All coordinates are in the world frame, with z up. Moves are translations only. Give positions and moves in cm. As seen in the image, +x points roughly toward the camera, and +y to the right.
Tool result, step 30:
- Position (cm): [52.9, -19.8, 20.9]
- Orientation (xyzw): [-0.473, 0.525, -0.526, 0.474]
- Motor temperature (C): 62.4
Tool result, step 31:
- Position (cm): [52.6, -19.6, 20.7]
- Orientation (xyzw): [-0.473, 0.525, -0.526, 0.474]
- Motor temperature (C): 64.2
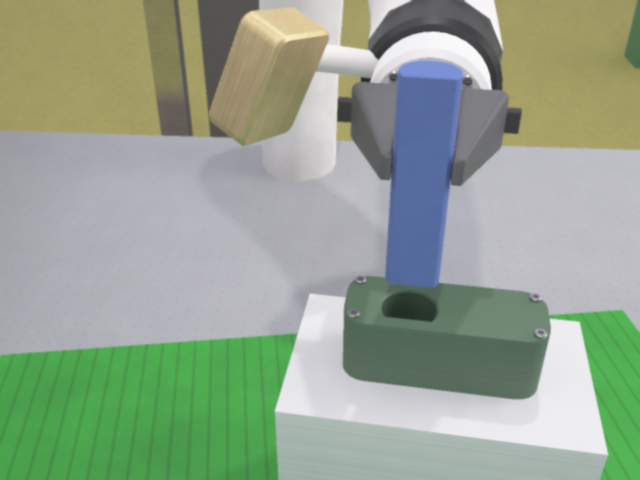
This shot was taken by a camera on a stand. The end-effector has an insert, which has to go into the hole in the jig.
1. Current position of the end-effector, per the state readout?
[52.6, -19.6, 20.7]
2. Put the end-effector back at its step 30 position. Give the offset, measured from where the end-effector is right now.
[0.3, -0.2, 0.2]
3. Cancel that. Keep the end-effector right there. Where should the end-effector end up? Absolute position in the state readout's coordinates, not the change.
[52.6, -19.6, 20.7]
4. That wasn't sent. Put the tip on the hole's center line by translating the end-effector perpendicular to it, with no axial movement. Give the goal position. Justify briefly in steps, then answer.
Now at [52.6, -19.6, 20.7]
Move by [-0.1, 0.0, 0.0]
x: 52.6 - 0.1 = 52.5
y: -19.6 + 0.0 = -19.6
z: 20.7 + 0.0 = 20.7
So: [52.5, -19.6, 20.7]
